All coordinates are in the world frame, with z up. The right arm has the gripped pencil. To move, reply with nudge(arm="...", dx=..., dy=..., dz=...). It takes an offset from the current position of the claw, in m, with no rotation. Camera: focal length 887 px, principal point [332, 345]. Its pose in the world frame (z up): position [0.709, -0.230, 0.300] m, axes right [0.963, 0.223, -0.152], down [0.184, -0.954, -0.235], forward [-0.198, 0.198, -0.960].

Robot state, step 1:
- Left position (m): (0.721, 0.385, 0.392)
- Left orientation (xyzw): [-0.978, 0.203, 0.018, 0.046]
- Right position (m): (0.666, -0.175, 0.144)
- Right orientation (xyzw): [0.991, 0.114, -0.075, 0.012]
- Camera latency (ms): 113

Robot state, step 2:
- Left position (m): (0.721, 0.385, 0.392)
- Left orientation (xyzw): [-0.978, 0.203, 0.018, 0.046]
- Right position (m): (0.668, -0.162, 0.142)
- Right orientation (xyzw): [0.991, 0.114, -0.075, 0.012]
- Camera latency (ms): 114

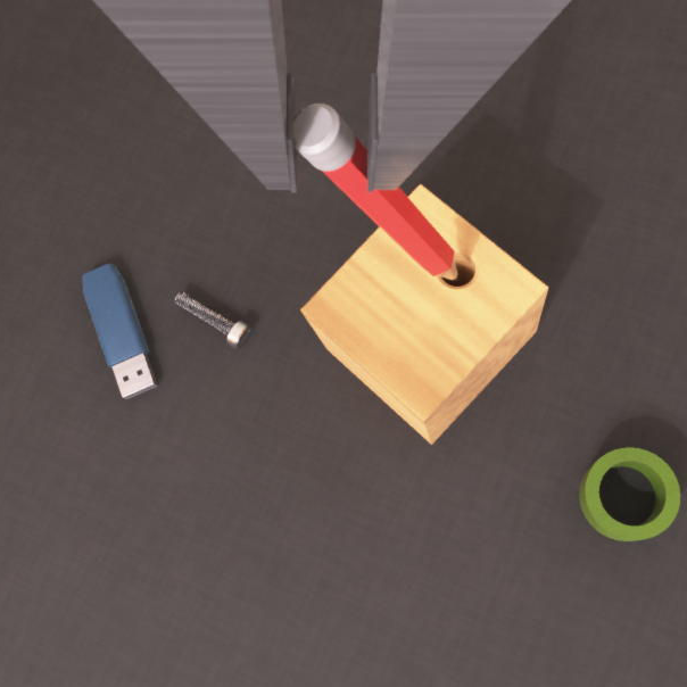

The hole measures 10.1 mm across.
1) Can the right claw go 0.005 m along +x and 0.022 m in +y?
nudge(arm="right", dx=0.005, dy=0.022, dz=0.000)
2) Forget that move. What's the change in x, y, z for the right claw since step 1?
(0.002, 0.013, -0.002)
